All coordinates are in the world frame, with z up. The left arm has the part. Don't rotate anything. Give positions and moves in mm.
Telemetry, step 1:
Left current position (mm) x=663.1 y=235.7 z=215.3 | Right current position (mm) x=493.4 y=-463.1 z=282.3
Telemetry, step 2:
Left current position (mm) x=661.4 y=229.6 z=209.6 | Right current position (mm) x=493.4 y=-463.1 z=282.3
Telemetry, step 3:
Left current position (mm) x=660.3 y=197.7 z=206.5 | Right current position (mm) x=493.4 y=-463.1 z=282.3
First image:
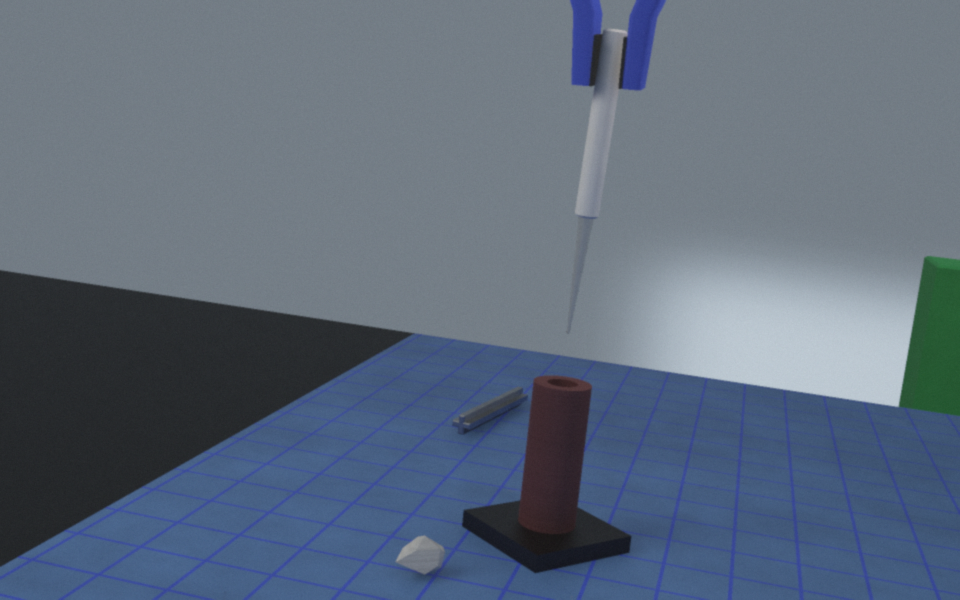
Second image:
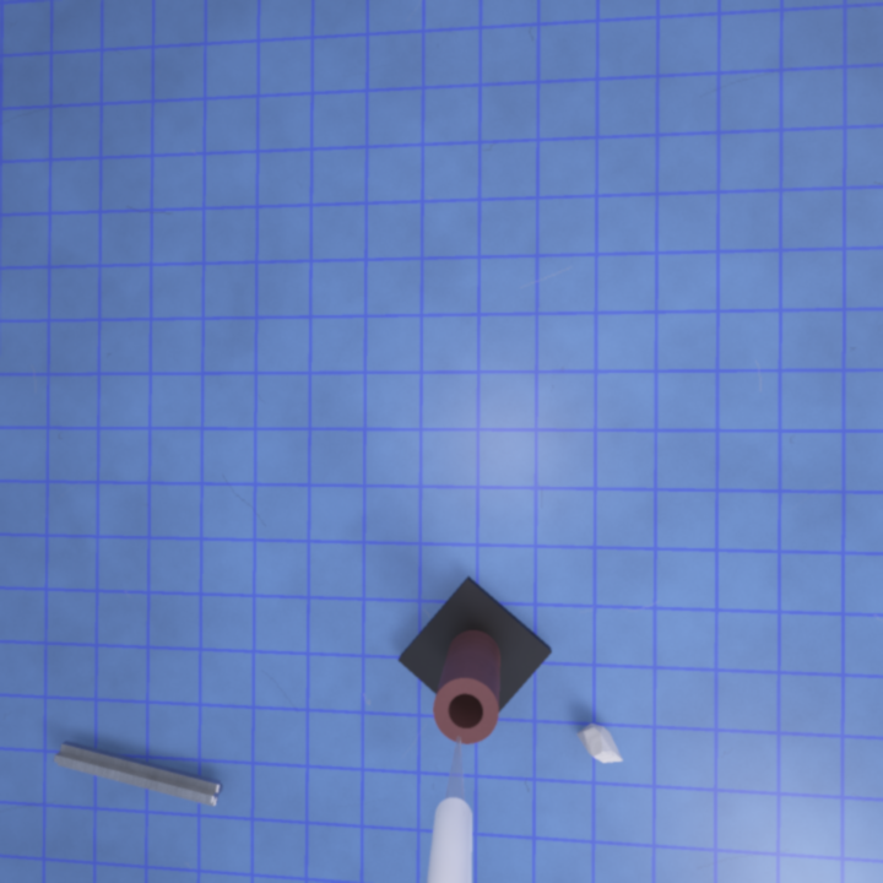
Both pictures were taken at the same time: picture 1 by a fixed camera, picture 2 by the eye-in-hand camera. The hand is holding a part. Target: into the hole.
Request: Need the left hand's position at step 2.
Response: x=661.4 y=229.6 z=209.6

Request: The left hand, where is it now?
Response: x=660.3 y=197.7 z=206.5
